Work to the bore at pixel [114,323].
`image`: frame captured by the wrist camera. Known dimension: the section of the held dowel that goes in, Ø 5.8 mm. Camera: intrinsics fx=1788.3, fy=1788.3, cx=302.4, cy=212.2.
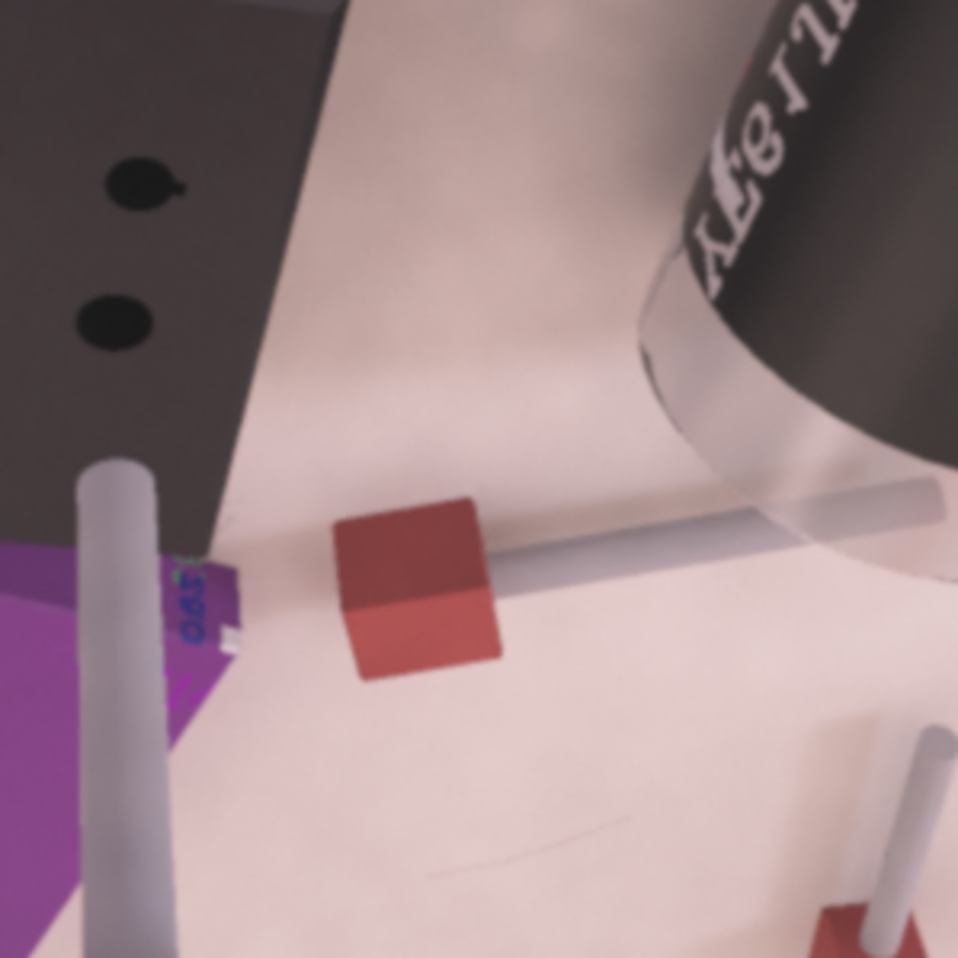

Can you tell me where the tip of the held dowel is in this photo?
[115, 485]
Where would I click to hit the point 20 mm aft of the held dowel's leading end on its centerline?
[122, 710]
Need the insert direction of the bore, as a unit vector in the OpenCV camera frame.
[-0.07, -0.63, 0.77]
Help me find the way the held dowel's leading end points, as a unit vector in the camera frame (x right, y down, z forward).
[-0.10, -0.64, 0.76]
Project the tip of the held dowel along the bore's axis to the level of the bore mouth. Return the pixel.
[119, 261]
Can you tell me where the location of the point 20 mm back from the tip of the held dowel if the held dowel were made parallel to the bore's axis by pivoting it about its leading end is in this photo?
[112, 709]
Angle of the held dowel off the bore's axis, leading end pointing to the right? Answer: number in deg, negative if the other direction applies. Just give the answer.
-2
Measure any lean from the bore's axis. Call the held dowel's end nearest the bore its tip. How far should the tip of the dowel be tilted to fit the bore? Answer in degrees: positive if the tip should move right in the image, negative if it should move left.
+2°
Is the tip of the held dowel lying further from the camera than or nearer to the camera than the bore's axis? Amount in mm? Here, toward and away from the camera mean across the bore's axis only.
7.3 mm nearer
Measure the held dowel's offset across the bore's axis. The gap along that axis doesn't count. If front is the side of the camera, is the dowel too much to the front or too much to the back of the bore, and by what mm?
Too much to the front, 7.3 mm.
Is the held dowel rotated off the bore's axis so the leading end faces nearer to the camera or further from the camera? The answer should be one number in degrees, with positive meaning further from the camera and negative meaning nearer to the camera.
-1
